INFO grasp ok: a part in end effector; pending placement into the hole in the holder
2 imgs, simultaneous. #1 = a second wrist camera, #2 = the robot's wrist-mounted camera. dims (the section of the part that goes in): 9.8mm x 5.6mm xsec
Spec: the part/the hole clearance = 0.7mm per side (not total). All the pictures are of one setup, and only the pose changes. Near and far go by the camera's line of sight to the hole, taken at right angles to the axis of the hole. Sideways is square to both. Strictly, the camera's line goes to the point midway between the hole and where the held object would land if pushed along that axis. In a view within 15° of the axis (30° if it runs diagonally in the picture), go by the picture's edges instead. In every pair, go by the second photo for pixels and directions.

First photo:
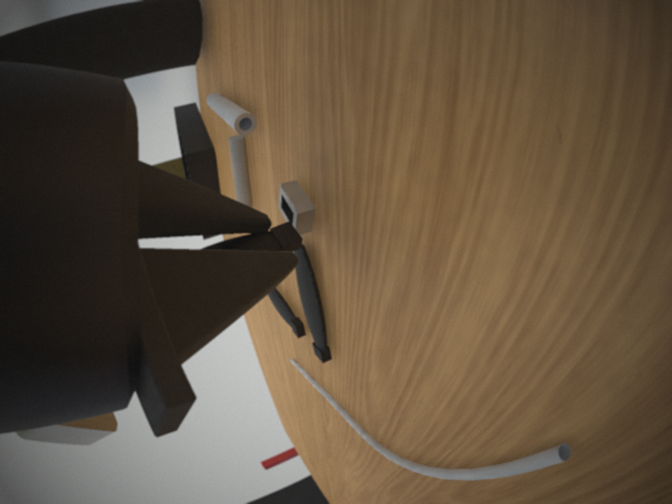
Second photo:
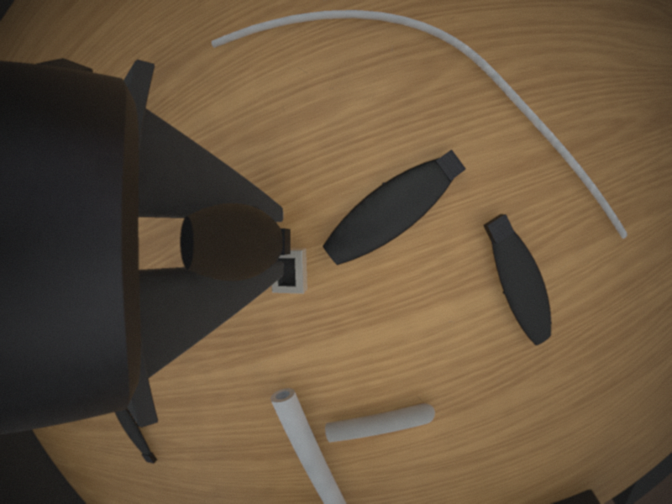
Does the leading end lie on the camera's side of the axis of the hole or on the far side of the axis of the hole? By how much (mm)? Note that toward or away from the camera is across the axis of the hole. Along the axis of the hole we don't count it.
5.9 mm to the camera's side
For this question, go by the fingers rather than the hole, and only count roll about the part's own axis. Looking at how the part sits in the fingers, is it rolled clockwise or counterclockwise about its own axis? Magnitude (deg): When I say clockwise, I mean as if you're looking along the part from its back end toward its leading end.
0°
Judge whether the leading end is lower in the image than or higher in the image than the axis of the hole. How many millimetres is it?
11.2 mm higher
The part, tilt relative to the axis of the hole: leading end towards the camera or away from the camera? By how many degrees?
3° away
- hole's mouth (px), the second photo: (286, 272)
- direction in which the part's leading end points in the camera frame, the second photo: [0.12, -0.04, 0.99]
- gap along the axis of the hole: 2.0 mm

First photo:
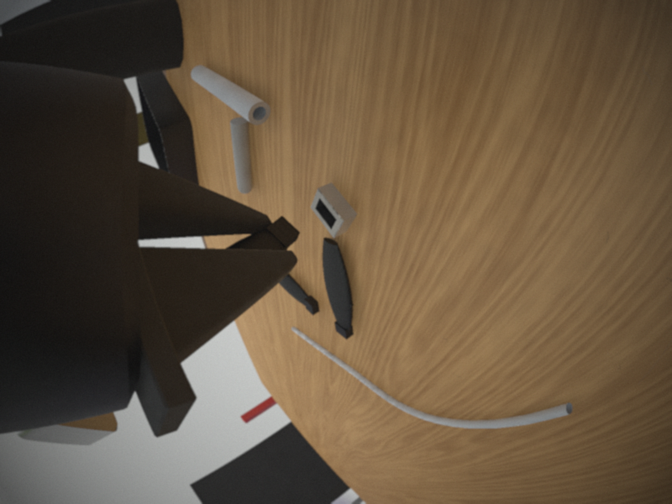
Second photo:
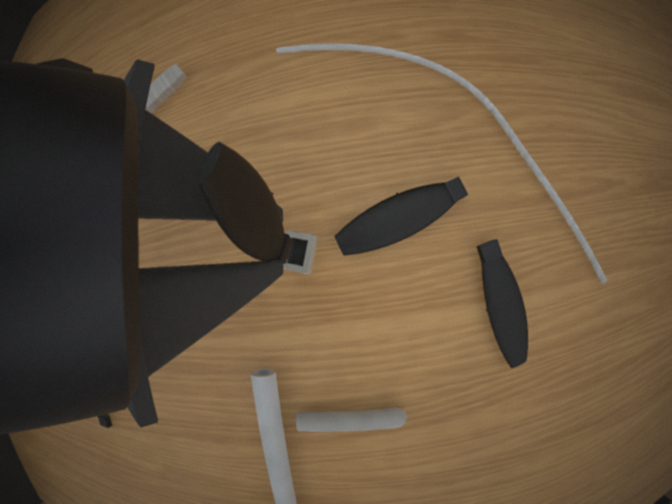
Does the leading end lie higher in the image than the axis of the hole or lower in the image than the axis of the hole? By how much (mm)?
0.3 mm lower
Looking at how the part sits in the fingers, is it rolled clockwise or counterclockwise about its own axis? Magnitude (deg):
14° clockwise
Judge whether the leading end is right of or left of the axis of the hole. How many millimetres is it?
1.7 mm left
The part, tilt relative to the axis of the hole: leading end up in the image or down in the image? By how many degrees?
13° down
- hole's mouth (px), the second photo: (297, 251)
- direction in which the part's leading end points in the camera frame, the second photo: [0.06, 0.26, 0.96]
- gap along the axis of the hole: 17.5 mm
